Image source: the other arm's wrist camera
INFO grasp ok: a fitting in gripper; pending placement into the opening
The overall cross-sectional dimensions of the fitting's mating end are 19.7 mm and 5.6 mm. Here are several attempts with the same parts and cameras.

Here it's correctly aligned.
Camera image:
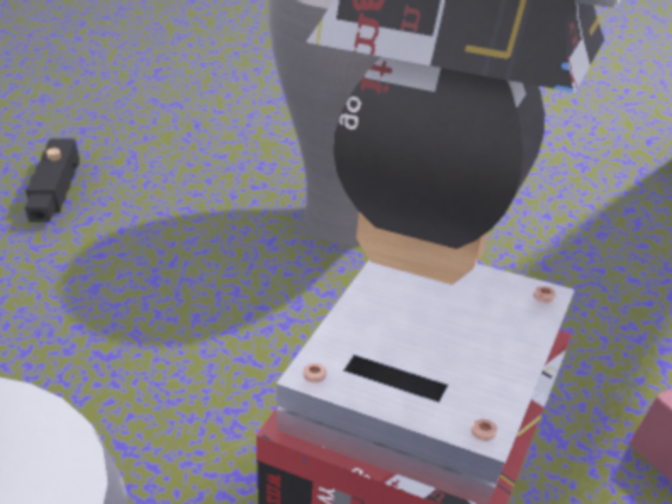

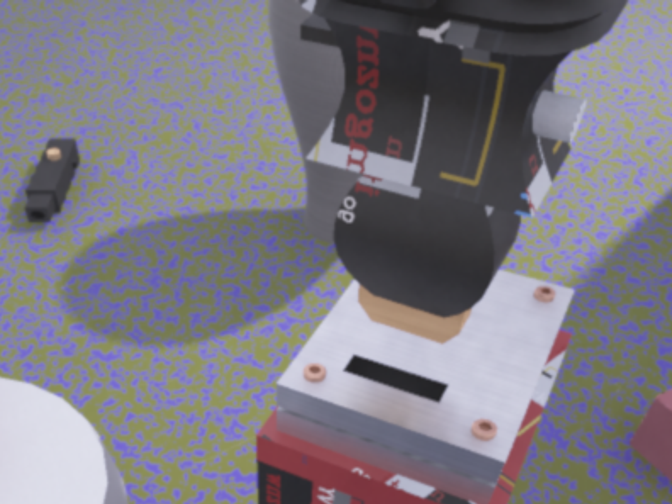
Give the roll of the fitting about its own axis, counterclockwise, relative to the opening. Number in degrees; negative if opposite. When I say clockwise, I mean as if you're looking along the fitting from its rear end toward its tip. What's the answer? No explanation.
-2.1

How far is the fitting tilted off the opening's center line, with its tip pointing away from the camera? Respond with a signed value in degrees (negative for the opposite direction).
+4.8

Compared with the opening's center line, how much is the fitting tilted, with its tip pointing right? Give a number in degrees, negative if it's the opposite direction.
+1.3

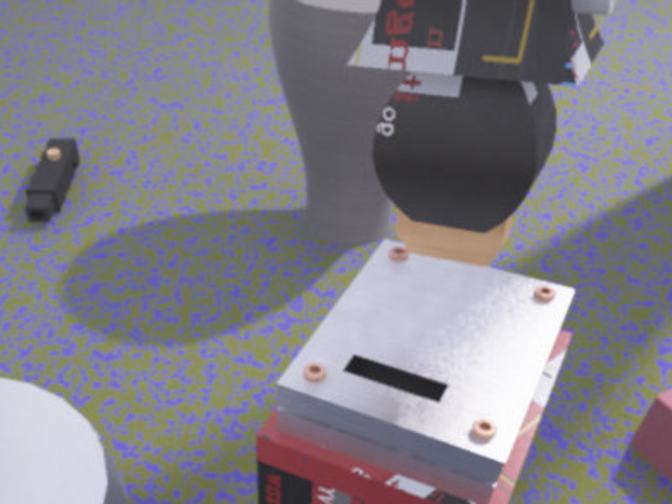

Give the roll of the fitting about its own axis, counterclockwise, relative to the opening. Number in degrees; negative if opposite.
-0.5

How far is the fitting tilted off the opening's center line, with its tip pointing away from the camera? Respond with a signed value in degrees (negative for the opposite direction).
-1.6

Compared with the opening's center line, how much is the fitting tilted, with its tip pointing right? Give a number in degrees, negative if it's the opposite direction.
+4.6

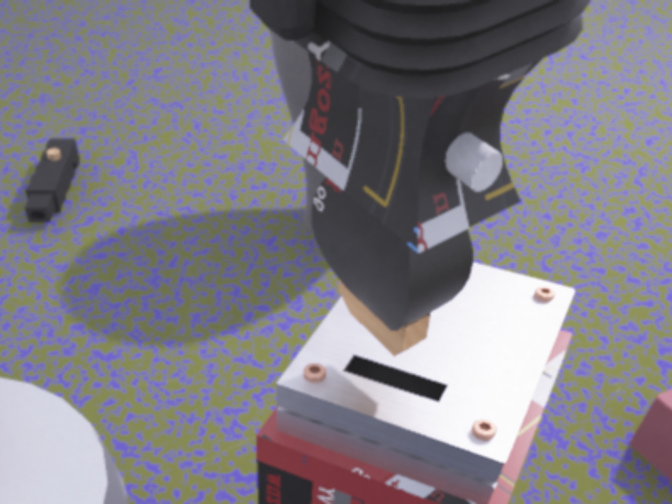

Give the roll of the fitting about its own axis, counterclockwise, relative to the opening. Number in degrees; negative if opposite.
-30.8

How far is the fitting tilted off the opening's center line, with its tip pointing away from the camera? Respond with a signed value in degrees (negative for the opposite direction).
+7.0

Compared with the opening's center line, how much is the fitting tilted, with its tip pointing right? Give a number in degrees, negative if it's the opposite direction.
+2.0

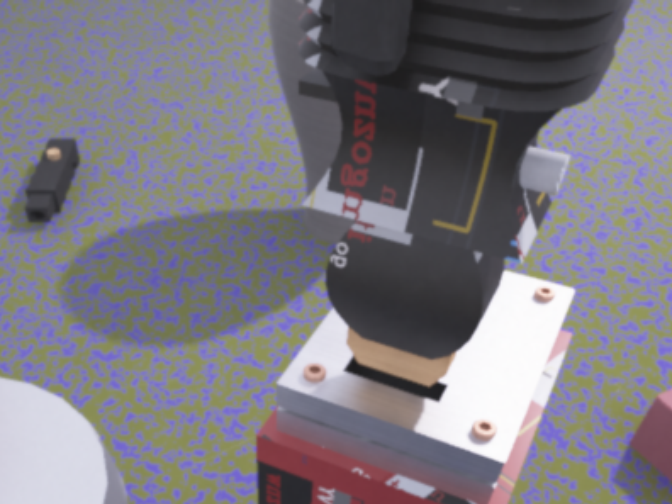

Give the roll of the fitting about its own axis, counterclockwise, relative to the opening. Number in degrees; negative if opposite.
0.0

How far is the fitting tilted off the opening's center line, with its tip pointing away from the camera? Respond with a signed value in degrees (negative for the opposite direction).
+0.3

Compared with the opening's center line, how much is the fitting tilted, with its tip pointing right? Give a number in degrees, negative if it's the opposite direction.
-0.2

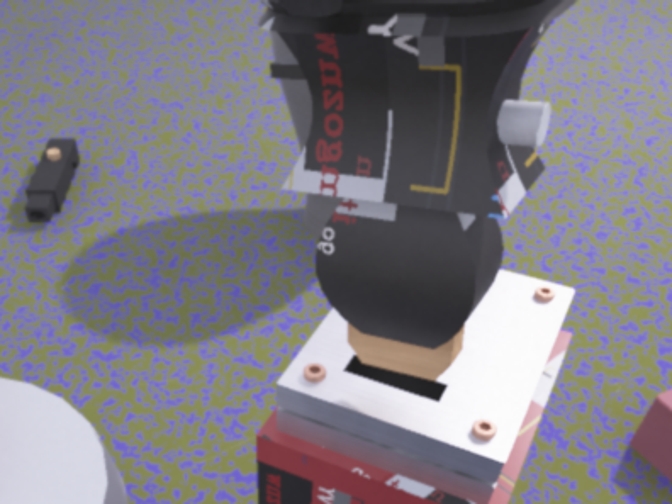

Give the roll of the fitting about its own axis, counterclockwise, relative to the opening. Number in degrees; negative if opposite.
-3.7

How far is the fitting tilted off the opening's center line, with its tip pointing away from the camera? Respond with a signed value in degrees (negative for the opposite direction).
-5.5

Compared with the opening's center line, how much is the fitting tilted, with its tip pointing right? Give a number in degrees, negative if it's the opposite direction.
+6.8
